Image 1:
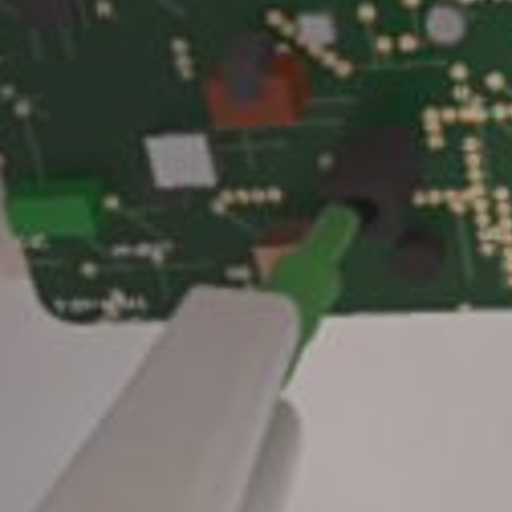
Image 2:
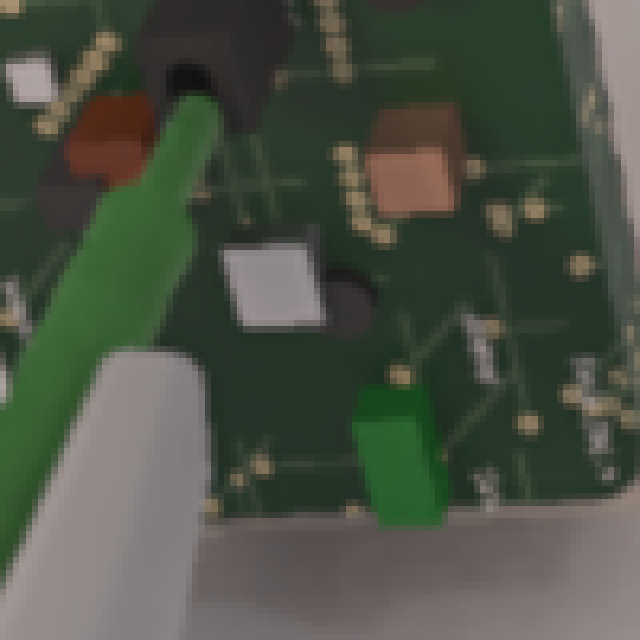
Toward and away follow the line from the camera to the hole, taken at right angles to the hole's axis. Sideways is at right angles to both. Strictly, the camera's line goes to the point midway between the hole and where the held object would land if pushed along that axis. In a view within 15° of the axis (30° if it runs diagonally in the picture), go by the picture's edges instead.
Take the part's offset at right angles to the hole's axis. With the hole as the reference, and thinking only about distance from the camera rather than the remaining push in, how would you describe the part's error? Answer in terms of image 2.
Further from the camera than the target

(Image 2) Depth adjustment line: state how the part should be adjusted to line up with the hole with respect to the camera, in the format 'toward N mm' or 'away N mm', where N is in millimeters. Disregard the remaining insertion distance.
toward 1.4 mm

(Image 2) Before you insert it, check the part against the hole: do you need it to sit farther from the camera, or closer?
Closer

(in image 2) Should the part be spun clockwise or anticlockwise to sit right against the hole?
anticlockwise

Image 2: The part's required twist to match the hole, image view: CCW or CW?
CCW

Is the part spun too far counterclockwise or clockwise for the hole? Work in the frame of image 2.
Clockwise

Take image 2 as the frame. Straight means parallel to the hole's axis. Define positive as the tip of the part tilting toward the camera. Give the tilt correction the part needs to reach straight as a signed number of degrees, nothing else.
-3

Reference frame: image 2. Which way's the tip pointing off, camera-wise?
Toward the camera.

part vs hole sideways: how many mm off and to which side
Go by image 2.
1.2 mm, right

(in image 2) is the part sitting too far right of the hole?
yes

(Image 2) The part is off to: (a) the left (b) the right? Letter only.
b
